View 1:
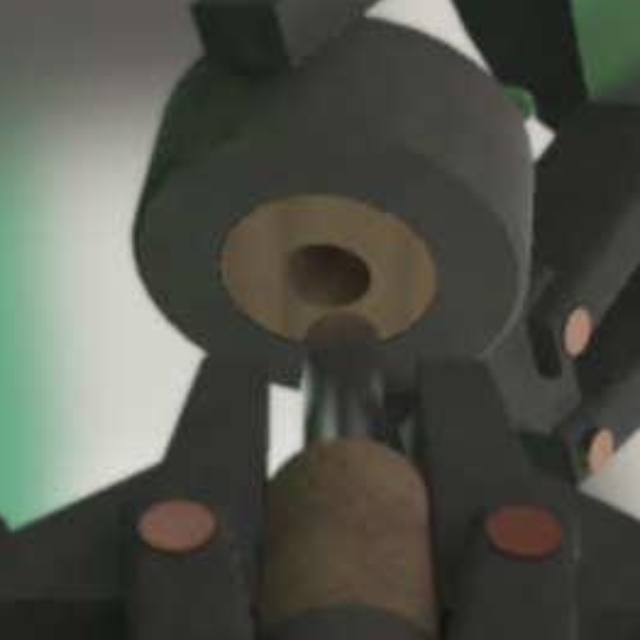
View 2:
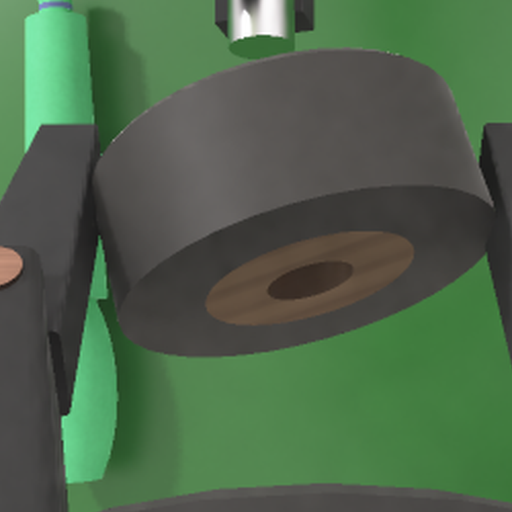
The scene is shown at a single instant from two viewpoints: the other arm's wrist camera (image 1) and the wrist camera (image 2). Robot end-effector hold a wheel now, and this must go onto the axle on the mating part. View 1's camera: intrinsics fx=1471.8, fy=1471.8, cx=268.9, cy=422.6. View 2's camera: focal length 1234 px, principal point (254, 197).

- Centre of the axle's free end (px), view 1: (341, 344)
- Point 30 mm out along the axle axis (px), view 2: (268, 375)
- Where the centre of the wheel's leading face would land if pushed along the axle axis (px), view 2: (270, 51)
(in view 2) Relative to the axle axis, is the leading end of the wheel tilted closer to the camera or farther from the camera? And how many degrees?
11 degrees farther
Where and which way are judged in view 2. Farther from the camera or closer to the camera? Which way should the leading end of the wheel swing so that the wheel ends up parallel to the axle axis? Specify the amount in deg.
11 degrees closer
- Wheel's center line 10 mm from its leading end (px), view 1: (339, 193)
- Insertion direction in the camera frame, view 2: [-0.02, -0.97, 0.25]
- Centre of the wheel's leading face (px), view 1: (326, 276)
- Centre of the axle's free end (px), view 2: (262, 47)
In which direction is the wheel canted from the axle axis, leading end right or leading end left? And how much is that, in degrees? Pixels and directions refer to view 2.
13 degrees left
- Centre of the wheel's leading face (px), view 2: (272, 149)
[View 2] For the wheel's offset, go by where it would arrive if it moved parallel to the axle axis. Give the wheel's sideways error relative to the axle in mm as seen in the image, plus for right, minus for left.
+0.8 mm
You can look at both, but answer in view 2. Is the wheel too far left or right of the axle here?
right
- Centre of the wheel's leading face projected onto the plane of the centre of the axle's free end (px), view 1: (326, 339)
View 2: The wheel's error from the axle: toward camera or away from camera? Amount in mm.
Away from camera, 1.1 mm.
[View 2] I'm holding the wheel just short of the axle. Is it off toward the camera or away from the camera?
It's off away from the camera.
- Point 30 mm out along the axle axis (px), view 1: (338, 169)
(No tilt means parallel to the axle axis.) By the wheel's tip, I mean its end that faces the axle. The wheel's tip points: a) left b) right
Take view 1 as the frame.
a
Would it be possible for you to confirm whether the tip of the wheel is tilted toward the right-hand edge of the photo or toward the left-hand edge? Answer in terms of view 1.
It is tilted toward the left-hand edge.
